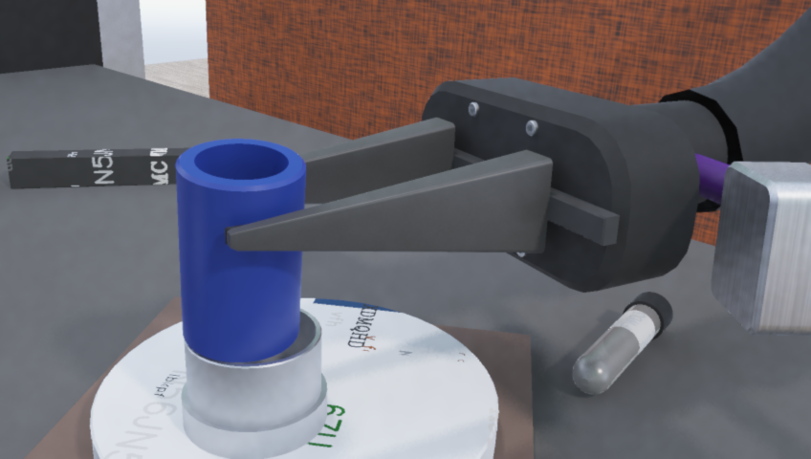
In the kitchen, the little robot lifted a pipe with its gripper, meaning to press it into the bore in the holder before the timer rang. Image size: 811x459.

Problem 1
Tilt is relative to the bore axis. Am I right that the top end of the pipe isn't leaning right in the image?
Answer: No
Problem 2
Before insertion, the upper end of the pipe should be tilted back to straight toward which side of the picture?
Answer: Left
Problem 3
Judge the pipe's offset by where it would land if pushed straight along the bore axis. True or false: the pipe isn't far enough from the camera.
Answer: True
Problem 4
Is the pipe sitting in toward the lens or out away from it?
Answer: in
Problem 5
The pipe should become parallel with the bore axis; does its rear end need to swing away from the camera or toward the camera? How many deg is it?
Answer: Away, 6°
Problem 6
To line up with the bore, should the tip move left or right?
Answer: Right
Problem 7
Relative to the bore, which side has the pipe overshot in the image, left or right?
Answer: Left
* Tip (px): (241, 327)
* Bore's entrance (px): (253, 331)
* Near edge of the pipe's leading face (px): (242, 362)
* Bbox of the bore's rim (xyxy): [189, 302, 315, 363]
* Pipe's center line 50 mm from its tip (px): (241, 185)
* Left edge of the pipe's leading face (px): (182, 329)
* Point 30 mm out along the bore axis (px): (251, 245)
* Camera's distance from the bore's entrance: 25.9 cm
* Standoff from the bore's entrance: 2.2 mm
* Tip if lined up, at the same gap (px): (253, 325)
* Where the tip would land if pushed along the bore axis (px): (241, 333)
